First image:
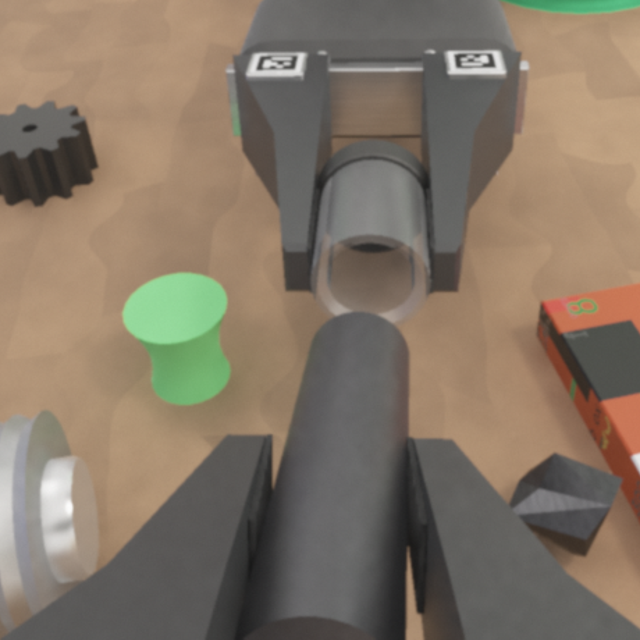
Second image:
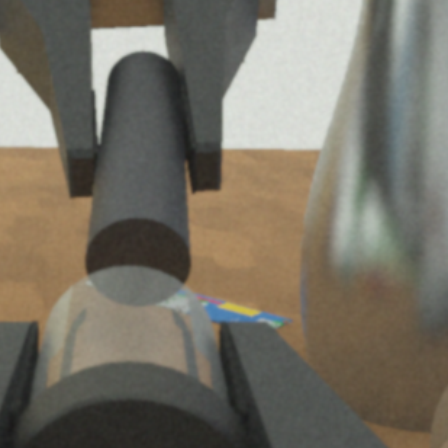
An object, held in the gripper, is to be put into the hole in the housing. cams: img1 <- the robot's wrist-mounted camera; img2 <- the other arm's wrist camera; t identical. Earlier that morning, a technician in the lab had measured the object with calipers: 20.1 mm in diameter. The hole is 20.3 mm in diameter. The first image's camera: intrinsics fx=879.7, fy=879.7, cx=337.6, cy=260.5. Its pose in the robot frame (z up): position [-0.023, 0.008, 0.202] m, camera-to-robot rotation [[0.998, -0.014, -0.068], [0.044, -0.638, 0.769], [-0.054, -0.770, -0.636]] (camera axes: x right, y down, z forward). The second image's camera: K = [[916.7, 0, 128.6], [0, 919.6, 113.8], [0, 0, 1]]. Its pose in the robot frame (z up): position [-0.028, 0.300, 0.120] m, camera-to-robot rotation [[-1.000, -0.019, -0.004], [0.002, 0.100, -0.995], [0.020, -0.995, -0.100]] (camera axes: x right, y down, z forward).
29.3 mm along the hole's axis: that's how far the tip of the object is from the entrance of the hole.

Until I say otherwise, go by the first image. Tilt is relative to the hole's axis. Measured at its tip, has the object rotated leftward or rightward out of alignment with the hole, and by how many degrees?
Rightward, 2.2°
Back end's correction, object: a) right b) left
a
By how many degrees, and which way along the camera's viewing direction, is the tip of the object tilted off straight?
14.5° away from the camera
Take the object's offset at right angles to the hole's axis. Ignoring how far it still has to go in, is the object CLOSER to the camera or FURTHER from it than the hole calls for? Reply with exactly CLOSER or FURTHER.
CLOSER
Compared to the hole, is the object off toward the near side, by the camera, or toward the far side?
Toward the near side, 3.2 mm.
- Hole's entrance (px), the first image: (370, 284)
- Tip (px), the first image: (359, 357)
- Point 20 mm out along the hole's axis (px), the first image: (368, 340)
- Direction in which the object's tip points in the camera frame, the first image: [0.08, -0.34, 0.94]
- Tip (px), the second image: (138, 263)
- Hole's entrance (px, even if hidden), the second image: (129, 348)
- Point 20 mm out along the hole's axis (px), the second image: (129, 299)
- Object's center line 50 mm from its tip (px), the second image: (141, 141)
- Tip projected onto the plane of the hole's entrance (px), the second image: (139, 328)
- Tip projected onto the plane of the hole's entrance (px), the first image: (362, 273)
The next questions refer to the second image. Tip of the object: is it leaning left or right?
Left.
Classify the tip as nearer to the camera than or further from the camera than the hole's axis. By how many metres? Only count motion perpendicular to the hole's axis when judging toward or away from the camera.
Nearer, 0.0033 m
